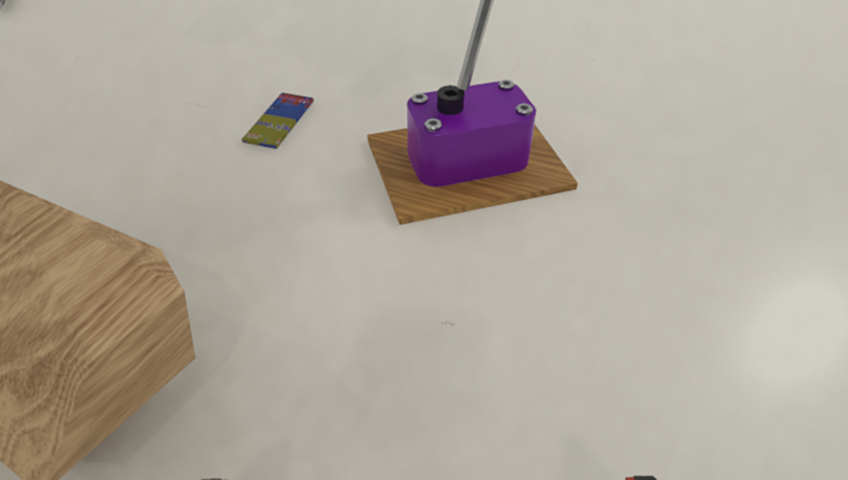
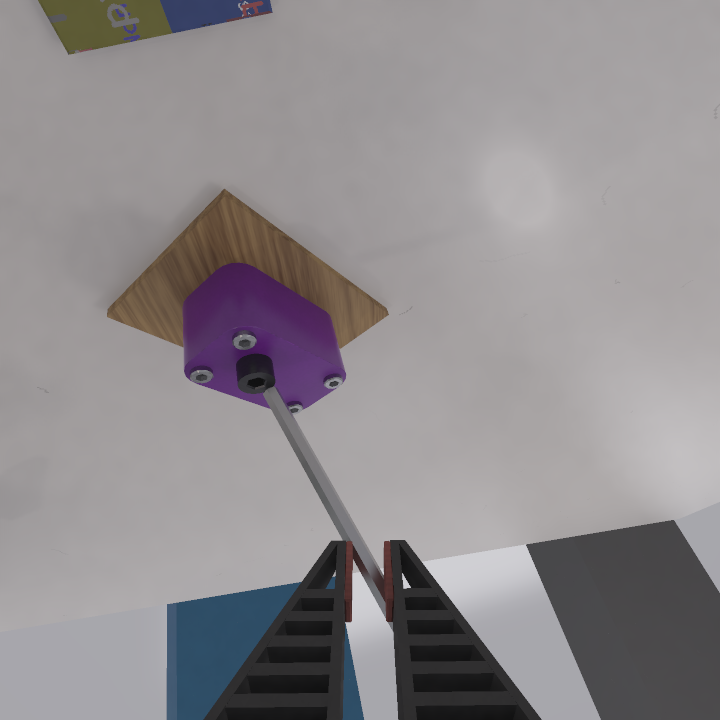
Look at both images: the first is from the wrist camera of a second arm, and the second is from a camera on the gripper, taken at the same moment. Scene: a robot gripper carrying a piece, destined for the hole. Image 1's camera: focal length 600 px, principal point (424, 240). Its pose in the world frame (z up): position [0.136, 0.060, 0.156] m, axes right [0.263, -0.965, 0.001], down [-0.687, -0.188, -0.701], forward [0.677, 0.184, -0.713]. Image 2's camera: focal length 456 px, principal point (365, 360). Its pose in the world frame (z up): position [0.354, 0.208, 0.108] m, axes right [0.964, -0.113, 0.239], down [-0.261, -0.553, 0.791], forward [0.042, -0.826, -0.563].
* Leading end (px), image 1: (462, 88)
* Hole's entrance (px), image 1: (450, 92)
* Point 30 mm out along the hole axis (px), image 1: (453, 15)
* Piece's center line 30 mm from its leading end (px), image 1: (485, 6)
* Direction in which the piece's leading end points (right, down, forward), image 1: [-0.23, 0.83, 0.51]
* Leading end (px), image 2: (269, 390)
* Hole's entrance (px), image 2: (256, 383)
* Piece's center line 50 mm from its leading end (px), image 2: (360, 552)
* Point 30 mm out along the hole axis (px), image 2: (269, 484)
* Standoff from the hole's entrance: 1 mm
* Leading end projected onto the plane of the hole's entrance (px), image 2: (269, 388)
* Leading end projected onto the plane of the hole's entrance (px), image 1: (462, 90)
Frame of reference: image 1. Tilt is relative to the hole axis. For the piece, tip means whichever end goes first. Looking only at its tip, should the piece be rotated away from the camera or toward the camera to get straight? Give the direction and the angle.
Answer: Away from the camera, 15°
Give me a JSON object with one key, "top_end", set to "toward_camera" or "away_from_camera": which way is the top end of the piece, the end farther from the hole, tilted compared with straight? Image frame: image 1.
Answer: {"top_end": "away_from_camera"}
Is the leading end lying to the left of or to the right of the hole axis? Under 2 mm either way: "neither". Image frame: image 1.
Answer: Right
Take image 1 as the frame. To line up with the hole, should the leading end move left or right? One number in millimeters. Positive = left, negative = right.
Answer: 4
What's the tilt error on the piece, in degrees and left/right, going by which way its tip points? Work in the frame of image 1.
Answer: 13° left
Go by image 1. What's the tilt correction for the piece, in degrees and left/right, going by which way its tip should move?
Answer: 13° right
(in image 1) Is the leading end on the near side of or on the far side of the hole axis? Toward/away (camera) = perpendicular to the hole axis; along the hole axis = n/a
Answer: Far side
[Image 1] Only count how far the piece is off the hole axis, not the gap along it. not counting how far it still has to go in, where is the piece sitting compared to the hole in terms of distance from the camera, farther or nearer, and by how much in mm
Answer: farther, 2 mm
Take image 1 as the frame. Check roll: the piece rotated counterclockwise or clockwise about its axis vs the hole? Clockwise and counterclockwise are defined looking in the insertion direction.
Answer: Clockwise
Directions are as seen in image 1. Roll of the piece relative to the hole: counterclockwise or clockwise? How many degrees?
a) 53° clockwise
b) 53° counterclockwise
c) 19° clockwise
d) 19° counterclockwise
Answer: c
